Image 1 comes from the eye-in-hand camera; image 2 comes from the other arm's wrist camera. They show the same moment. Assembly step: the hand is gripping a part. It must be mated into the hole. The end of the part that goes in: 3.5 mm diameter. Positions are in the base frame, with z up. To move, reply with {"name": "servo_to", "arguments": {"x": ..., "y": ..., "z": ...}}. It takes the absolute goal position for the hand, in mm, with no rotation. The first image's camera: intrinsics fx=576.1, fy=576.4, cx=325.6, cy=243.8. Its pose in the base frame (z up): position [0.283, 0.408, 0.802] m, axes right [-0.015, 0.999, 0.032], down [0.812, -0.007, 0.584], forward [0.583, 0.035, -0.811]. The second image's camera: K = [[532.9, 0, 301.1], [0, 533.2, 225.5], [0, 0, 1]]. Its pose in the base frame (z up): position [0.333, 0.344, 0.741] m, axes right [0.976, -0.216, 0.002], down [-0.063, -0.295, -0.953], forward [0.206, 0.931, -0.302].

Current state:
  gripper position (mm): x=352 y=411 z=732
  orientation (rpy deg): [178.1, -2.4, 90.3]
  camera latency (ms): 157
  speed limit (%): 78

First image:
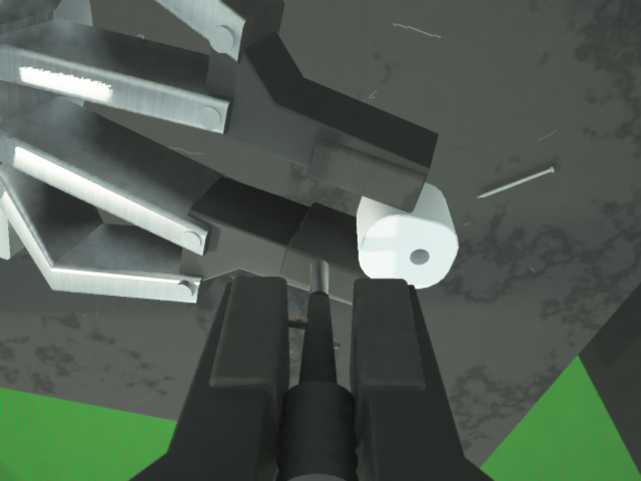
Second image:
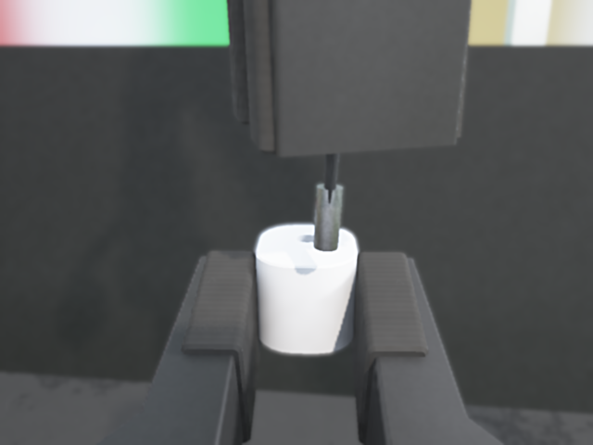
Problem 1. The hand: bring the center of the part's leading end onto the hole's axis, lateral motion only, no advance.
{"name": "servo_to", "arguments": {"x": 354, "y": 431, "z": 733}}
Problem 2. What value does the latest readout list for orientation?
[178.1, -2.4, 90.3]
